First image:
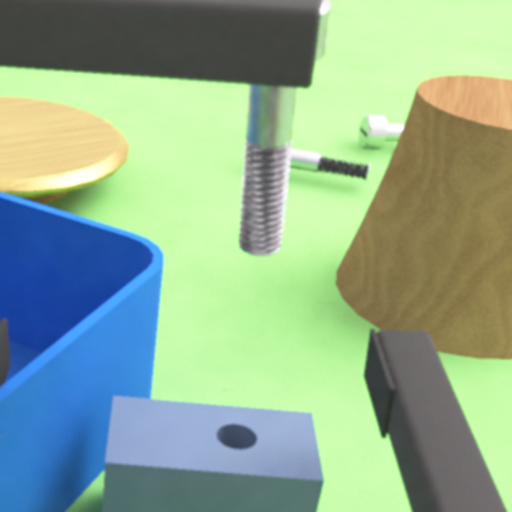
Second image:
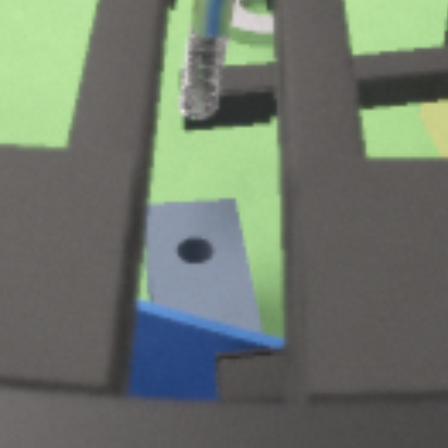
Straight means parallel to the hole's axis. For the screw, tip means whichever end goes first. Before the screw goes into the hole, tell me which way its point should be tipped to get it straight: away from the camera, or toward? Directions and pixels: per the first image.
Toward
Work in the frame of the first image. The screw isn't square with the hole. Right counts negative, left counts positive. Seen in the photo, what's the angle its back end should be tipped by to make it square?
-4°
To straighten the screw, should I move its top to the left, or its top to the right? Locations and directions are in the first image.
Top to the right
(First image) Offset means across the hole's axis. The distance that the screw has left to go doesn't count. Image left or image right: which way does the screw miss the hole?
Image left
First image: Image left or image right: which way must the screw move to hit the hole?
Image right
